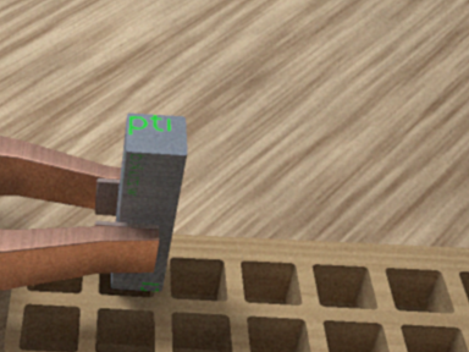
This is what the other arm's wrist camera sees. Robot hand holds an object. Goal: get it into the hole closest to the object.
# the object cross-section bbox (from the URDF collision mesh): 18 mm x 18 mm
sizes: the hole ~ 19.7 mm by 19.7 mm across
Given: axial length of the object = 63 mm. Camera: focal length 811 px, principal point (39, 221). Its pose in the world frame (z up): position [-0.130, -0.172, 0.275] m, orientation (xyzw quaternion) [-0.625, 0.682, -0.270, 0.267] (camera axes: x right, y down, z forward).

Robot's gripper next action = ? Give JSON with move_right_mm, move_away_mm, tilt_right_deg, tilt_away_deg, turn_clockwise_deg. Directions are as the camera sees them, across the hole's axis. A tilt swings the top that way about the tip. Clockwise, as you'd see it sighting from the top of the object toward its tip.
{"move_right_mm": -3.5, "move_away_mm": 0.0, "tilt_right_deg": -2, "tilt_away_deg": 1, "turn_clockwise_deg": 0}
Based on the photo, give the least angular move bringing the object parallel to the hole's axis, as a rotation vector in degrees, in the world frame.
[-2, 1, 0]
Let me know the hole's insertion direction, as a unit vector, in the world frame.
[0.00, 0.00, -1.00]
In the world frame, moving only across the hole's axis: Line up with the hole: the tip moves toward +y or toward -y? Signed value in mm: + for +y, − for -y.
3.4
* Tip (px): (136, 270)
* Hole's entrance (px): (126, 275)
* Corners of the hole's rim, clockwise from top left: (100, 253), (154, 256), (154, 297), (98, 294)
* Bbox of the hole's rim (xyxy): [98, 253, 154, 297]
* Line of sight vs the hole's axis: 41°
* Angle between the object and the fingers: 90°
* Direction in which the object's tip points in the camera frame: [-0.01, 0.69, 0.72]
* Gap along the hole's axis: 3.1 mm
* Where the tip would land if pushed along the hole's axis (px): (136, 276)
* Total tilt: 2°
